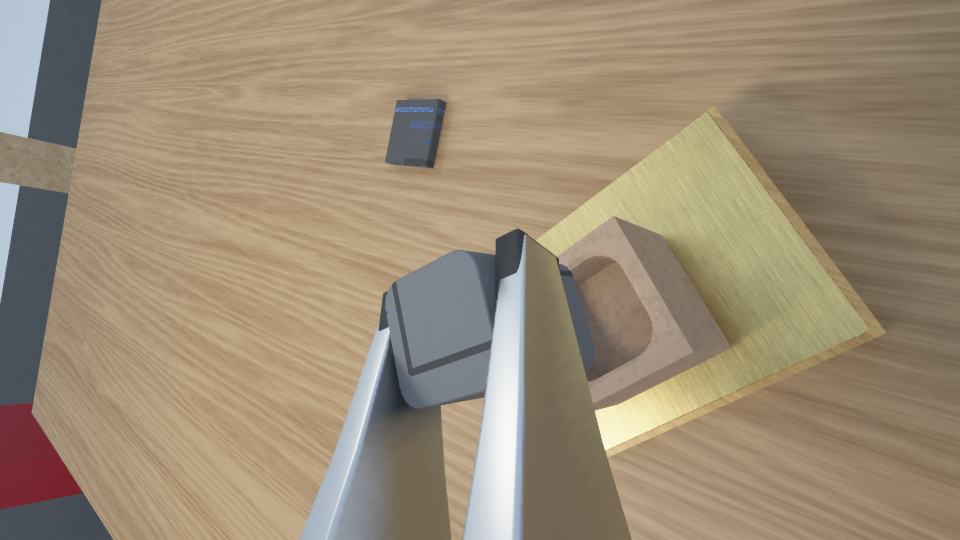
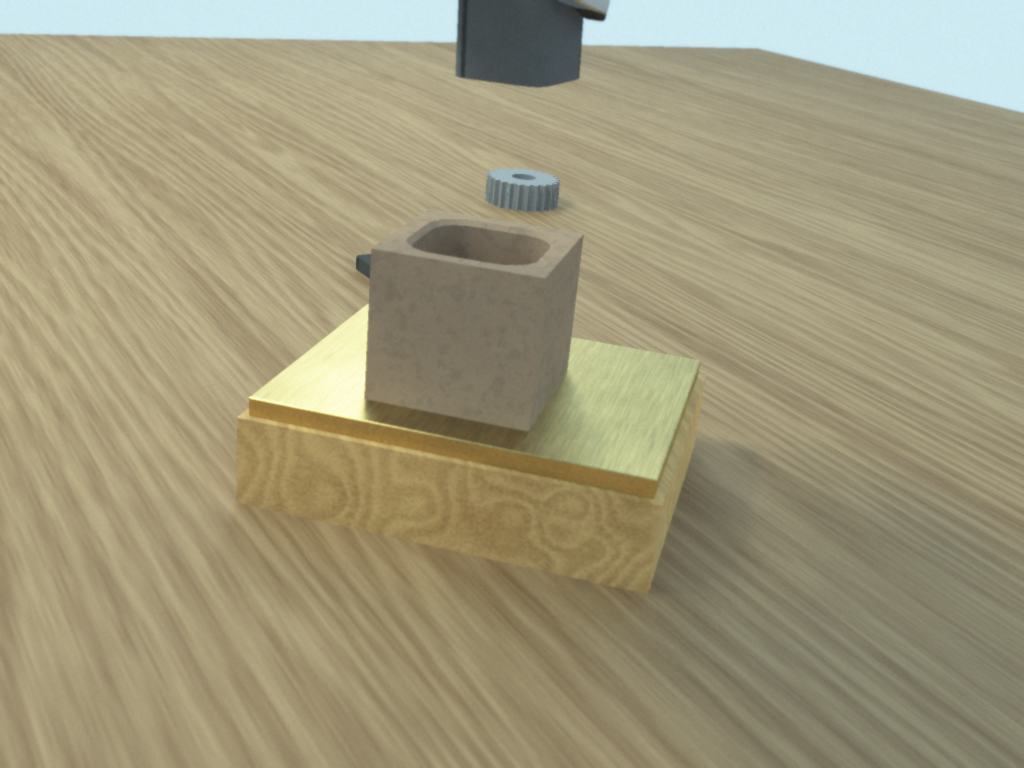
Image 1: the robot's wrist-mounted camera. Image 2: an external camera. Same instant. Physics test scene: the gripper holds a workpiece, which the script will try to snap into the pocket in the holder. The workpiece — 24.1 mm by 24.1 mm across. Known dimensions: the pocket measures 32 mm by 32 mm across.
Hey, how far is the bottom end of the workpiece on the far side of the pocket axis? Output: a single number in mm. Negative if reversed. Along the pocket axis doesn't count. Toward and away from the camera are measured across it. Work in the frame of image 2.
-8.4
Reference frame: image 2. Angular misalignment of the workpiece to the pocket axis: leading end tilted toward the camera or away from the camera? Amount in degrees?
Toward, 1°
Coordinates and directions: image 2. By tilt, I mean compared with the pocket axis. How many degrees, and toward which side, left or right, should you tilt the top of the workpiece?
2 degrees, right
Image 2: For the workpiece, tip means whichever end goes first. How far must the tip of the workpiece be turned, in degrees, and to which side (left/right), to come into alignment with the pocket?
2 degrees, left
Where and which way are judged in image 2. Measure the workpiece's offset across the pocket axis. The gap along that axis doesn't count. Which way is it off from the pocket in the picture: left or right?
Right
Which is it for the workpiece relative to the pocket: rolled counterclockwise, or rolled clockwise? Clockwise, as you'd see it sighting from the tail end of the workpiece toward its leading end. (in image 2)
Clockwise
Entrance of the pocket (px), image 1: (587, 318)
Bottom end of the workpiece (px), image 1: (537, 327)
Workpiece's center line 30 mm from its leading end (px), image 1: (441, 330)
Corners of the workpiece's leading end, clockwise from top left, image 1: (484, 293), (568, 256), (601, 369), (508, 394)
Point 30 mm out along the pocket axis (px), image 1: (532, 317)
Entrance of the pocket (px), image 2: (482, 240)
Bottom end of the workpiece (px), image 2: (517, 77)
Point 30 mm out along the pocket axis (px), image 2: (493, 122)
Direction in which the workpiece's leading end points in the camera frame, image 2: [-0.05, 0.92, 0.38]
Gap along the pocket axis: 42.7 mm
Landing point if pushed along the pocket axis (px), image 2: (501, 252)
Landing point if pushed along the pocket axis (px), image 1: (618, 328)
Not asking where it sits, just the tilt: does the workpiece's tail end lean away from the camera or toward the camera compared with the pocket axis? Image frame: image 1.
Away
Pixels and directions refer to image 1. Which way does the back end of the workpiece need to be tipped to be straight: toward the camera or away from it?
The back end needs to be tipped toward the camera.
